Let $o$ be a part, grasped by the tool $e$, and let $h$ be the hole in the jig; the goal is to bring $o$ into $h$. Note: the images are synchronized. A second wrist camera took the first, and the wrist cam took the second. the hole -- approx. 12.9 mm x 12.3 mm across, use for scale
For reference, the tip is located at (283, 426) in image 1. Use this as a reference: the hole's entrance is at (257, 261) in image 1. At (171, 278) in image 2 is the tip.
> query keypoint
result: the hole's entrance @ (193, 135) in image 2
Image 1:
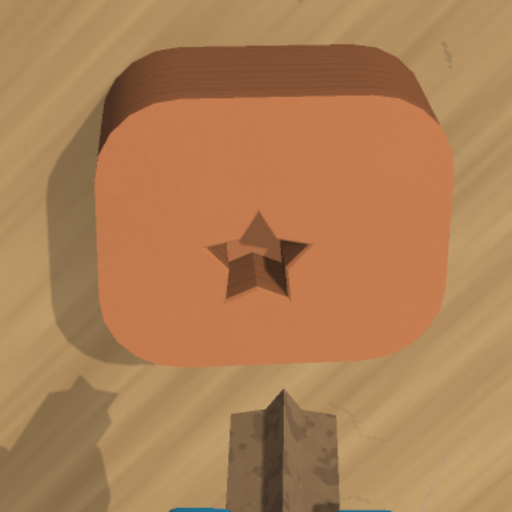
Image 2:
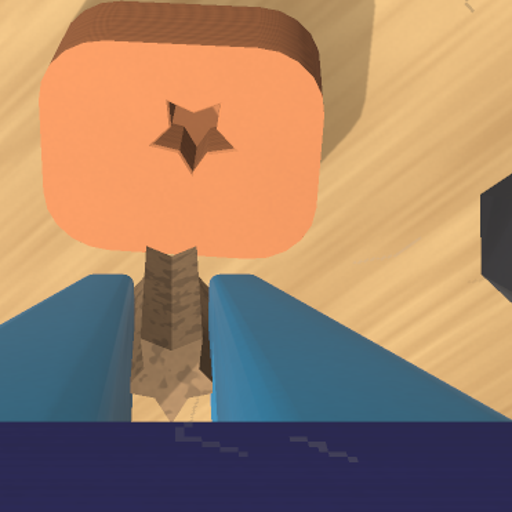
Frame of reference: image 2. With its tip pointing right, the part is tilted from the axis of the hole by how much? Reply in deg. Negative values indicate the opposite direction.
-4
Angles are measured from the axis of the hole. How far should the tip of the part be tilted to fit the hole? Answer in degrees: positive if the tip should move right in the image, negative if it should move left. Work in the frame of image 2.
+4°
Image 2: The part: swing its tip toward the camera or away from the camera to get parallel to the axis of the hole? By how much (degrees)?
Toward, 13°
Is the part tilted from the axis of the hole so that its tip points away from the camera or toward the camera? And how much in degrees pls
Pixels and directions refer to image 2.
Away, 13°
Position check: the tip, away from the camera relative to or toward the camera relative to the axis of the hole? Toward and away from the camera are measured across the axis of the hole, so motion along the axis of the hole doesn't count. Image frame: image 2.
Away
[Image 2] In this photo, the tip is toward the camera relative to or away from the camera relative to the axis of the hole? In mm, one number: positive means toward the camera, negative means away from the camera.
-2
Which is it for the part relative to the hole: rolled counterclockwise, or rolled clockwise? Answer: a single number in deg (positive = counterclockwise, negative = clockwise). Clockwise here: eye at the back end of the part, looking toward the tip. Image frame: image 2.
1
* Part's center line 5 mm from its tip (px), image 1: (283, 469)
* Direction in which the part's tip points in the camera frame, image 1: [0.01, -0.52, 0.85]
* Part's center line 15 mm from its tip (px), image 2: (171, 332)
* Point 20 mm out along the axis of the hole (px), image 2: (182, 202)
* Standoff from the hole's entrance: 35 mm
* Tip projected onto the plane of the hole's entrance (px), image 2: (192, 148)
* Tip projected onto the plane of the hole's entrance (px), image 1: (258, 245)
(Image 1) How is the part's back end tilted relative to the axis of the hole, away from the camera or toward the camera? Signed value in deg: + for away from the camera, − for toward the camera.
11
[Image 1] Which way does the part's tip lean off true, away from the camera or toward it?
Toward
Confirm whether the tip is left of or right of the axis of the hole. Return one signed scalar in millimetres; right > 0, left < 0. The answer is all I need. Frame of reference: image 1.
0
